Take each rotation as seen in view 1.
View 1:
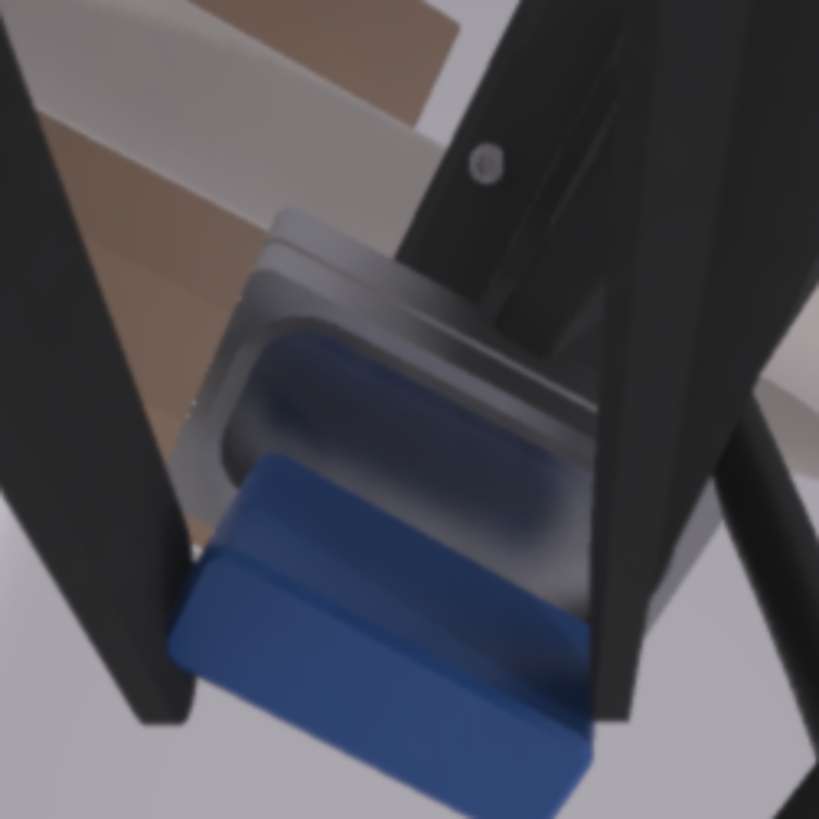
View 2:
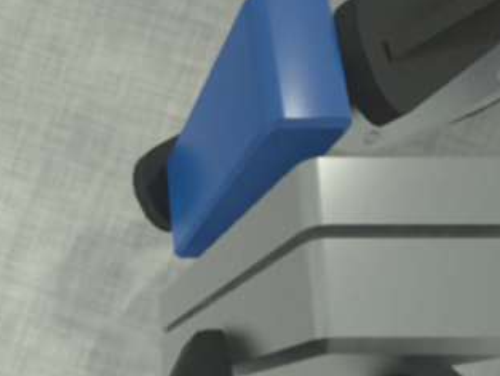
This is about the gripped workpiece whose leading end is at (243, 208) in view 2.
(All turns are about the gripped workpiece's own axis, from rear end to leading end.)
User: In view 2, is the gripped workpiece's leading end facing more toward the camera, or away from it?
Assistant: toward
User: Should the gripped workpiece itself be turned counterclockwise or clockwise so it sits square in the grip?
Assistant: counterclockwise
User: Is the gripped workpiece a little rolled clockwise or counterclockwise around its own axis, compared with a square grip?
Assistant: clockwise
